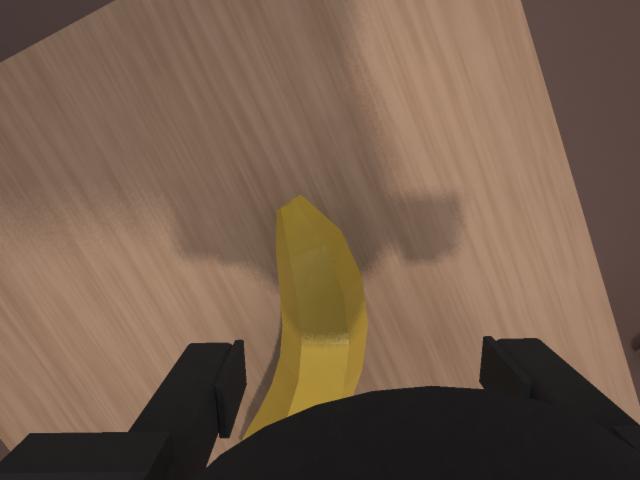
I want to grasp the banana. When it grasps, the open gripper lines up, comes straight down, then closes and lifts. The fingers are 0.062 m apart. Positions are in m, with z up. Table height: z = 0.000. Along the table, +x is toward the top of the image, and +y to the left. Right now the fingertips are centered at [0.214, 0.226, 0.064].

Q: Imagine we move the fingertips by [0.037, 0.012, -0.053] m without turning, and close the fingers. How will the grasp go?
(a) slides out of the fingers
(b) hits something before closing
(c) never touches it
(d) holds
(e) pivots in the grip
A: a
